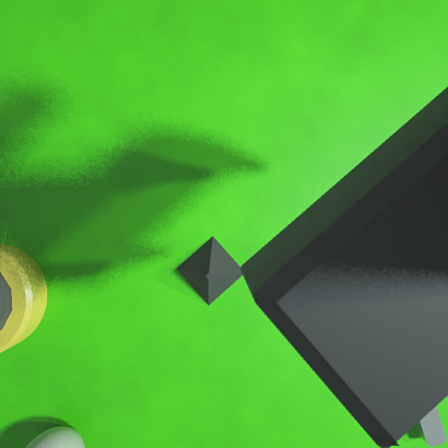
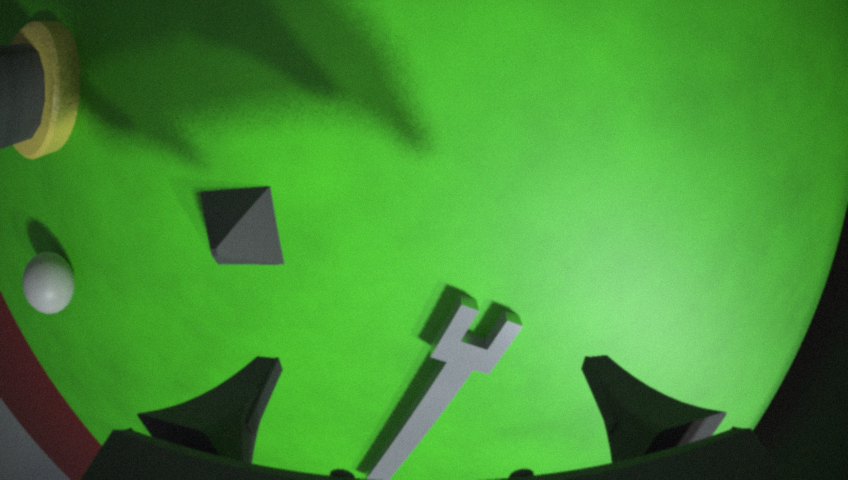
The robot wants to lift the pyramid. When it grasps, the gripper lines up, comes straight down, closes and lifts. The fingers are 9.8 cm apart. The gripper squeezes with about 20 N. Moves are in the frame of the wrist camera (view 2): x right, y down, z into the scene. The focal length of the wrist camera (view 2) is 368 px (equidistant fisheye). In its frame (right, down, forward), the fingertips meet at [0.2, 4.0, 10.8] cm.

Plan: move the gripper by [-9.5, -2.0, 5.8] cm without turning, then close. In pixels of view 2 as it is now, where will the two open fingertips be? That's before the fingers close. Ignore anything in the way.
[166, 277] and [329, 282]

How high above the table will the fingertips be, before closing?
1.7 cm

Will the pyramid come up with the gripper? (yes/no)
no

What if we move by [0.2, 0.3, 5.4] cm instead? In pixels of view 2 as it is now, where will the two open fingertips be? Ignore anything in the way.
[327, 332] and [538, 331]

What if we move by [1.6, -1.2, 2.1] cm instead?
[340, 317] and [599, 312]

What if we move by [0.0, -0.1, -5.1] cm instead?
[197, 432] and [673, 429]

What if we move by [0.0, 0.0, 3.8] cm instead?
[313, 334] and [546, 334]

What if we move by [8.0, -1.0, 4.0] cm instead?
[504, 311] and [690, 299]

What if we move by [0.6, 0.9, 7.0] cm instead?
[343, 337] and [536, 336]

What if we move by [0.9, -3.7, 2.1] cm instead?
[321, 247] and [586, 246]
